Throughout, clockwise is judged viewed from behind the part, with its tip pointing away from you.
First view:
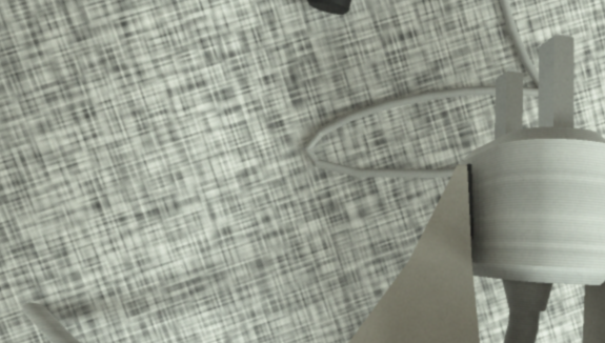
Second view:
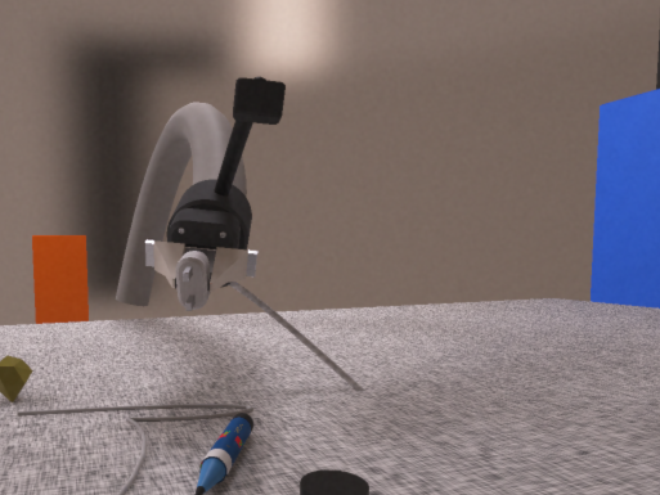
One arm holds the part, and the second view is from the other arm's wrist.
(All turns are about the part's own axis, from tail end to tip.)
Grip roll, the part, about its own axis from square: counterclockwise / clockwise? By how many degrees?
clockwise, 9°
